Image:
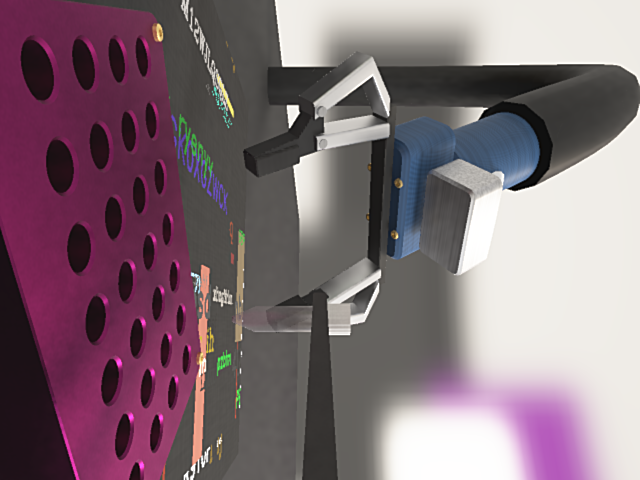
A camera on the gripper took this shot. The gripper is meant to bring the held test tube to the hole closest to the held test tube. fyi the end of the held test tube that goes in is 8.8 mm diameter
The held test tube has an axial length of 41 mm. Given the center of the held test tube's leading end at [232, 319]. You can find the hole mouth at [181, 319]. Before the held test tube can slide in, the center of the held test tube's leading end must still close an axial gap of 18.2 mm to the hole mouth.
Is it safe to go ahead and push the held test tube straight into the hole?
Yes. It's lined up and straight, so slide it straight in.
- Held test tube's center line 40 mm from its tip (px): [345, 319]
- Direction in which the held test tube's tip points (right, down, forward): [-1.00, 0.00, 0.00]
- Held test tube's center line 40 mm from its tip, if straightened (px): [345, 319]
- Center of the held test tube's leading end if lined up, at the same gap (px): [232, 319]
